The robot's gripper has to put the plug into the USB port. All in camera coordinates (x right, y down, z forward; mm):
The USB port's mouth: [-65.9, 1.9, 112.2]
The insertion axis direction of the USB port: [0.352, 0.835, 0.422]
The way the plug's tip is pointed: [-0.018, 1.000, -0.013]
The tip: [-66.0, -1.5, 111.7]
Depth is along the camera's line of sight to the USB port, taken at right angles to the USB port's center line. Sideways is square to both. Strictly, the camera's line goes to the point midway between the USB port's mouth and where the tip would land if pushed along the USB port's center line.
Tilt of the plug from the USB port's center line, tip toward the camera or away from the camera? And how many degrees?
Toward, 11°
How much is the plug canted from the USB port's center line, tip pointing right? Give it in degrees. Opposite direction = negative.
-33
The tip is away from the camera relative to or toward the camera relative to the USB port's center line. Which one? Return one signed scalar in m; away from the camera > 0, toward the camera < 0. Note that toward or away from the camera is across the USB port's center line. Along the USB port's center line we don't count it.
0.0002
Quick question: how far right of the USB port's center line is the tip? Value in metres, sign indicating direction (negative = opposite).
0.0015
